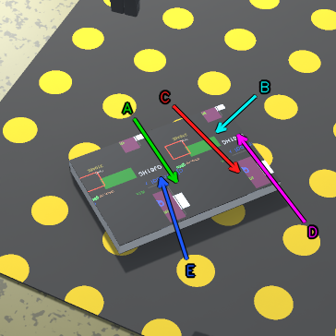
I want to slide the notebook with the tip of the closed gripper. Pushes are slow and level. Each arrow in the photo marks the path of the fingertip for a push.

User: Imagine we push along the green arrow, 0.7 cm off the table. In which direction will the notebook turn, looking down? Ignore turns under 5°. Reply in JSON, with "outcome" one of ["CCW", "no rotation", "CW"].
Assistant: {"outcome": "no rotation"}
